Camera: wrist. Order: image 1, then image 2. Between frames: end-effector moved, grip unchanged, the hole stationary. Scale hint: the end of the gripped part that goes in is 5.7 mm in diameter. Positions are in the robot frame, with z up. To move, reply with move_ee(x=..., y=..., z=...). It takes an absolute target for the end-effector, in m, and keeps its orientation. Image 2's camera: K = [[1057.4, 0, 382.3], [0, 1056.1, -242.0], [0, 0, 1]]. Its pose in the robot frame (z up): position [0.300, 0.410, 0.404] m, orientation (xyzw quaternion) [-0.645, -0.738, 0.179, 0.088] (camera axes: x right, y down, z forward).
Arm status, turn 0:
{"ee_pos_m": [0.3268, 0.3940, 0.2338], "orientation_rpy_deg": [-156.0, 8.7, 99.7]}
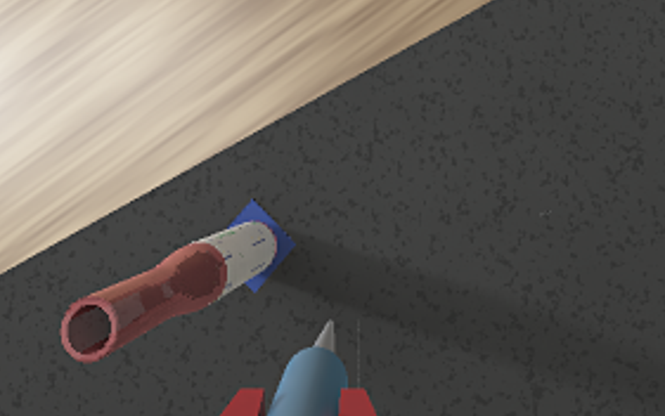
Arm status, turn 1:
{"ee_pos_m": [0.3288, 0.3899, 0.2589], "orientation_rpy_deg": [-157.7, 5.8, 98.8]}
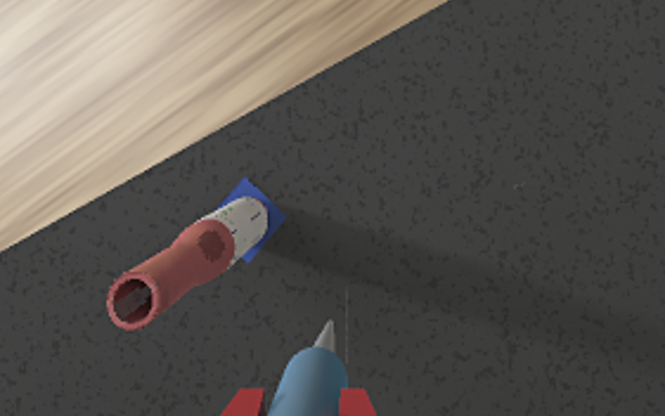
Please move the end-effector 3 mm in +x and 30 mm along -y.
move_ee(x=0.3318, y=0.3599, z=0.2589)
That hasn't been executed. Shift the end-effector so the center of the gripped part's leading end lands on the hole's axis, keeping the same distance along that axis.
move_ee(x=0.3359, y=0.3478, z=0.2622)
